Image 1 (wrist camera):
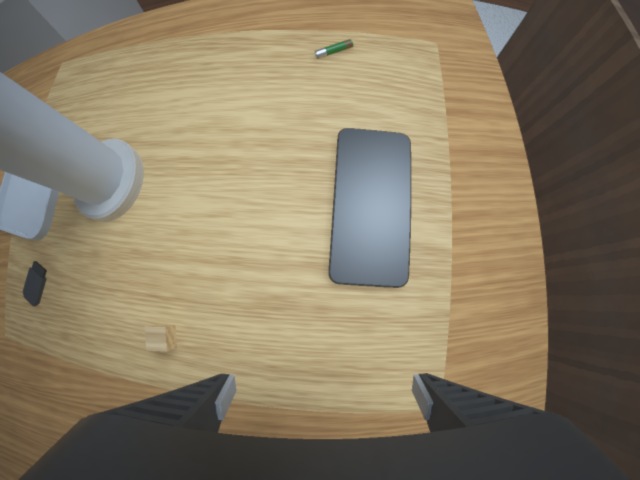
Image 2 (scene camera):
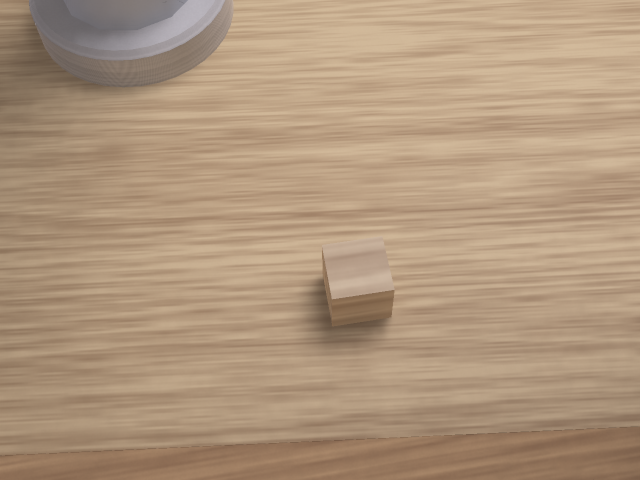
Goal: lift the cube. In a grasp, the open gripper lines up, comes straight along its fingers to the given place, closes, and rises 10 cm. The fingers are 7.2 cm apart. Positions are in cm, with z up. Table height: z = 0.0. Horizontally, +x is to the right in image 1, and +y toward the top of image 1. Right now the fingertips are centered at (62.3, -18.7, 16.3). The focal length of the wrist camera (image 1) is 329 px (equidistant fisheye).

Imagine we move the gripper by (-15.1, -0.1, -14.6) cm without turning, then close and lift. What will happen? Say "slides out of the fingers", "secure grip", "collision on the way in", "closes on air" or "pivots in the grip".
secure grip

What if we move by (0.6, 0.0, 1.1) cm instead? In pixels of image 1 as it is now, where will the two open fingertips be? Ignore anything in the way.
(244, 391) and (435, 388)

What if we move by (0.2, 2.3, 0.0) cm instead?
(240, 328) and (419, 327)
